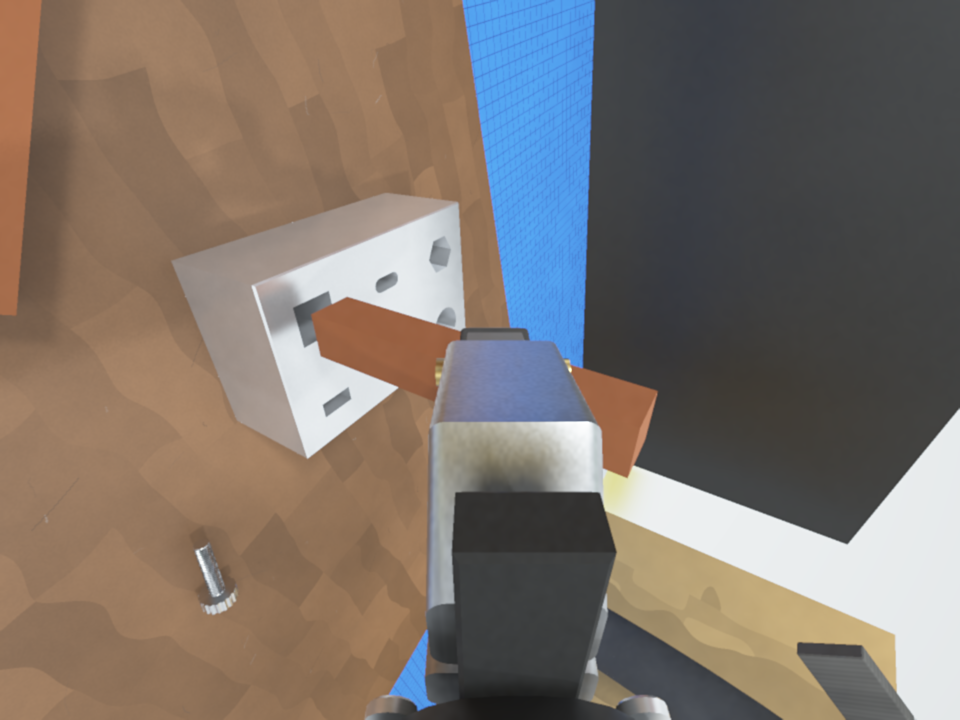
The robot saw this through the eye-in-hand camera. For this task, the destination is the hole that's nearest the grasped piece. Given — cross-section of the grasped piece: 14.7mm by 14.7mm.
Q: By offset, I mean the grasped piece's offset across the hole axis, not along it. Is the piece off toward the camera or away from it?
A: toward
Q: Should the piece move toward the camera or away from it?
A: away
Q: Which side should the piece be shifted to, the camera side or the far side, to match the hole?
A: The far side, 3.7 mm.
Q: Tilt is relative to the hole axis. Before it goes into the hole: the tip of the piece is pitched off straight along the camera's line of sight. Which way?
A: Toward the lens
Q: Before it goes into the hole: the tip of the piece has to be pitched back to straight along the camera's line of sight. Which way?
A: Away from the lens
